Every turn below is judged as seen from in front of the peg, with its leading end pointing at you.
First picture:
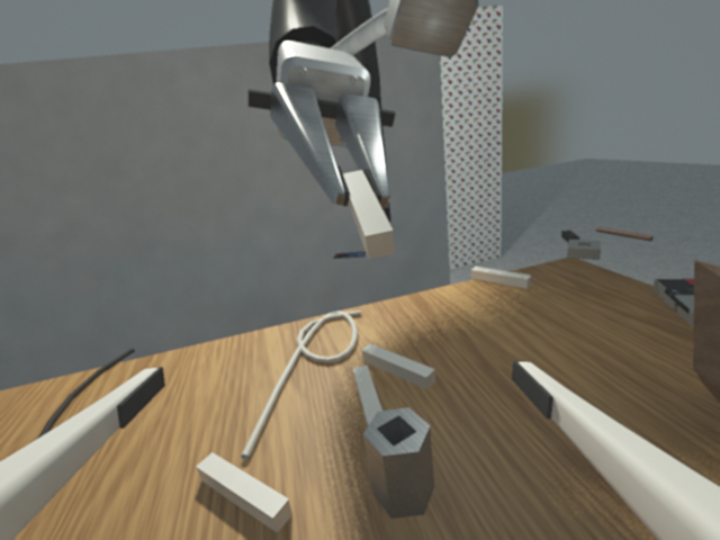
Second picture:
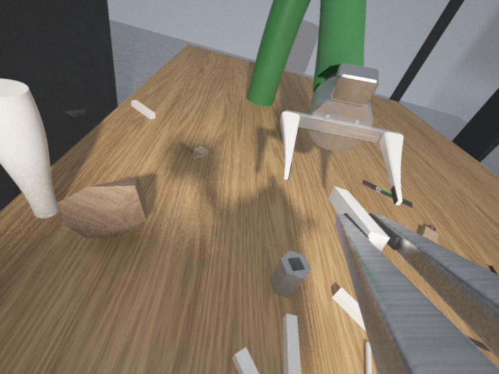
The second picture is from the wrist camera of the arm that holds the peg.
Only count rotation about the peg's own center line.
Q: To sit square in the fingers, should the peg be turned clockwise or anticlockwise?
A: clockwise
